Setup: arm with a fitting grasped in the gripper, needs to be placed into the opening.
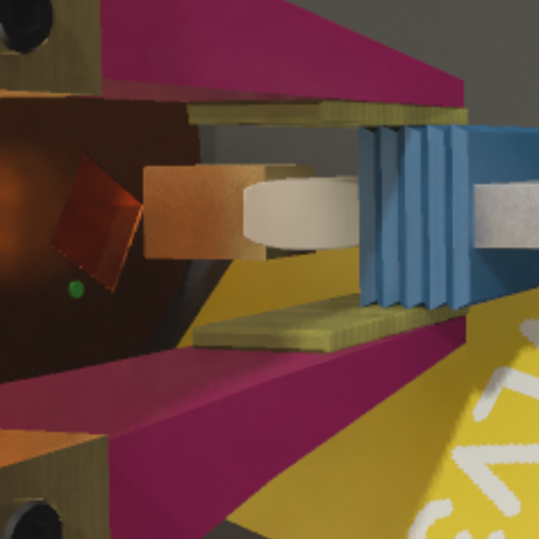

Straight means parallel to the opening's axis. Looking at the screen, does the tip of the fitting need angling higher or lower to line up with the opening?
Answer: Lower

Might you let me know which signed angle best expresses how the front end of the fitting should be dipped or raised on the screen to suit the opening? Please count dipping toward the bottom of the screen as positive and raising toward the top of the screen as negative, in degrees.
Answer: +2.2°

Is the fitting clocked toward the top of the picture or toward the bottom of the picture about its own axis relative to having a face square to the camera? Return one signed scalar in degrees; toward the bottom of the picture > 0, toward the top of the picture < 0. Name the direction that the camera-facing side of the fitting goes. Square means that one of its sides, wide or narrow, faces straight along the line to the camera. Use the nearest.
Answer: 2.9

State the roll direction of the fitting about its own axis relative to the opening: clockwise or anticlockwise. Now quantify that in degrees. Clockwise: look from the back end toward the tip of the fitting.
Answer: Anticlockwise, 32.9 degrees

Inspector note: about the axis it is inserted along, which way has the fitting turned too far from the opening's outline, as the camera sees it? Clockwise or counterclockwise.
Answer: counterclockwise

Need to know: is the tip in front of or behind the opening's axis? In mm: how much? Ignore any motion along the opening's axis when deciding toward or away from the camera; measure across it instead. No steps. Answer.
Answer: Behind, 1.2 mm

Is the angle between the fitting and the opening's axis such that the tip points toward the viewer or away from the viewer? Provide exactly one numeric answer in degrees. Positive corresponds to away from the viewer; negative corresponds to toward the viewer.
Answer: 1.4

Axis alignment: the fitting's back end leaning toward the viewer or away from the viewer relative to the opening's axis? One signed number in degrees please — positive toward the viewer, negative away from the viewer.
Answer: 1.4

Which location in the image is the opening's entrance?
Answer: (99, 223)

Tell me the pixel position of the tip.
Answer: (171, 210)

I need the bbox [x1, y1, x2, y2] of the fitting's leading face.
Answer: [142, 167, 198, 255]

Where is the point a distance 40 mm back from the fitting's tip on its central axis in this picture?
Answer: (470, 212)

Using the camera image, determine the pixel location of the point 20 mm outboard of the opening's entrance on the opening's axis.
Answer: (244, 217)

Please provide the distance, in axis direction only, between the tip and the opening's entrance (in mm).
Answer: 9.3 mm

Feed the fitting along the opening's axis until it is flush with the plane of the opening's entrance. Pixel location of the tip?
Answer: (105, 212)

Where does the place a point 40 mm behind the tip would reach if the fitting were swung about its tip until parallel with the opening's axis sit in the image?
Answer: (474, 199)
